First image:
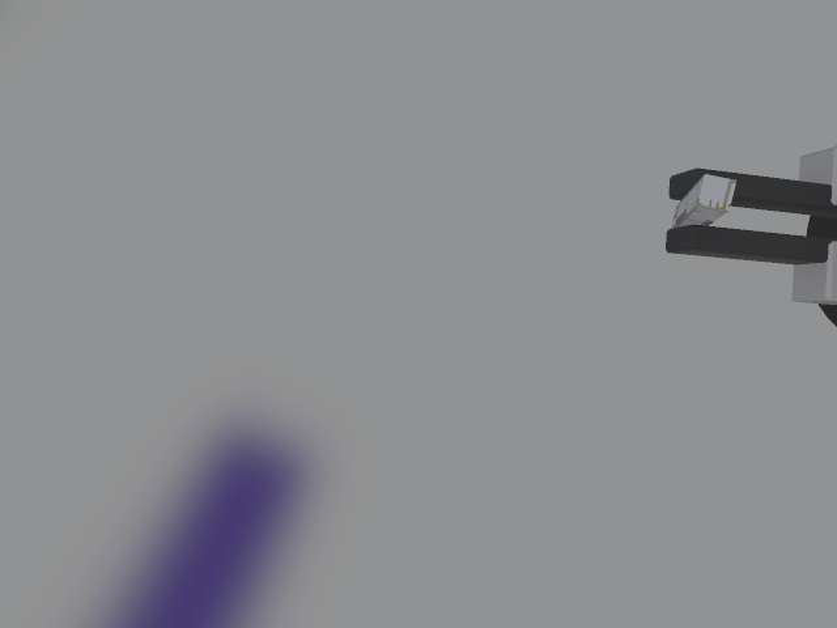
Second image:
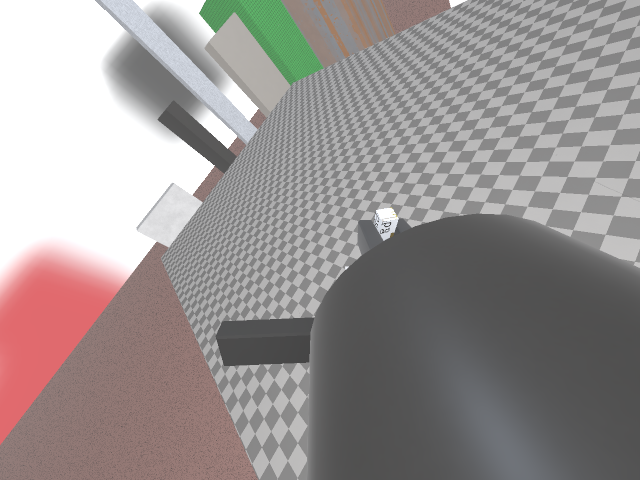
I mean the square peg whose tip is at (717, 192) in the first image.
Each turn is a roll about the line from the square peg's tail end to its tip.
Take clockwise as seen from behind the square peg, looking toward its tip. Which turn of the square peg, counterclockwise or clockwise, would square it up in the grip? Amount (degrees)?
clockwise, 10°
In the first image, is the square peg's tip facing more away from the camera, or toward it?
toward
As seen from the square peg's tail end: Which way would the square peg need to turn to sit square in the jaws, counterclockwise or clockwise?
clockwise
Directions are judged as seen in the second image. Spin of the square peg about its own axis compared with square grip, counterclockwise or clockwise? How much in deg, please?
counterclockwise, 10°
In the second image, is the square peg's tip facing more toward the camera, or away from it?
away
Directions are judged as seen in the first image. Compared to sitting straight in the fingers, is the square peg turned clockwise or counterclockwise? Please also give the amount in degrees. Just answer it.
clockwise, 10°
